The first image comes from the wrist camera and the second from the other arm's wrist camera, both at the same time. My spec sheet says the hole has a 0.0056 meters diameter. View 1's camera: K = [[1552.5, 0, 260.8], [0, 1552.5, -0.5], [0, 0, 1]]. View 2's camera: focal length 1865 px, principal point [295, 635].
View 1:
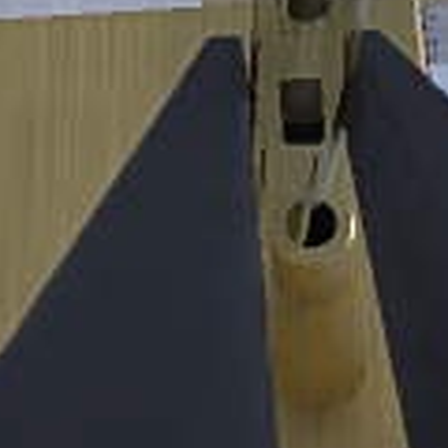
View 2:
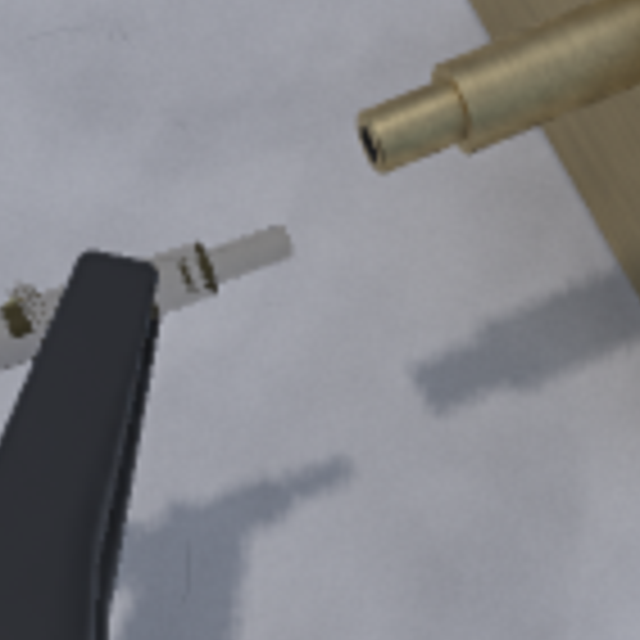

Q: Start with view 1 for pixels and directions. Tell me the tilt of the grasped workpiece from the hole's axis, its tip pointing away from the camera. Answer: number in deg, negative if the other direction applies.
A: -1
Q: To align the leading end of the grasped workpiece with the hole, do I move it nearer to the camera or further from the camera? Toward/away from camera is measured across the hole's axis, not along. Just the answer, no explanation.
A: Further
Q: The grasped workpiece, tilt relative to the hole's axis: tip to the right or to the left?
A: Left
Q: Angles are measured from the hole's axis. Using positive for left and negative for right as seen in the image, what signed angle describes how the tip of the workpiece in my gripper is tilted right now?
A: 5°
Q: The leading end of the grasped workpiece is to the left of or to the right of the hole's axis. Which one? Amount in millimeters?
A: Left, 3 mm
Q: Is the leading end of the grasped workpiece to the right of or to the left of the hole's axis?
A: Left
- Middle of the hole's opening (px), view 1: [311, 223]
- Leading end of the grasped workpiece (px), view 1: [280, 232]
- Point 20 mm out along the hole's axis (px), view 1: [307, 141]
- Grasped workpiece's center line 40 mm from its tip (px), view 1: [308, 7]
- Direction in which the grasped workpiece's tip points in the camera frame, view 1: [-0.04, 0.53, 0.84]
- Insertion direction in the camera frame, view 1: [0.04, 0.51, 0.86]
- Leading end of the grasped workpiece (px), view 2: [286, 241]
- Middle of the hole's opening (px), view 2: [368, 144]
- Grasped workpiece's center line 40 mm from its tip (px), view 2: [16, 333]
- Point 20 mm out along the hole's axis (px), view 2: [238, 197]
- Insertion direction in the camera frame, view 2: [0.91, -0.40, 0.11]
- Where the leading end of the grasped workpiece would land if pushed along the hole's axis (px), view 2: [390, 198]
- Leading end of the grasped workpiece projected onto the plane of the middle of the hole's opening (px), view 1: [285, 291]
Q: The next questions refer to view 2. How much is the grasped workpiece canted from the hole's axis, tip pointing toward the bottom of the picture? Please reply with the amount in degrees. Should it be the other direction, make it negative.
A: 3
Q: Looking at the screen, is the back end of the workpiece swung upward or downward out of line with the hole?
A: upward
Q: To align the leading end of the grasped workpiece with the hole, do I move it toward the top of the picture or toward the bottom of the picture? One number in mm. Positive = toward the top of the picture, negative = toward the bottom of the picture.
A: 8
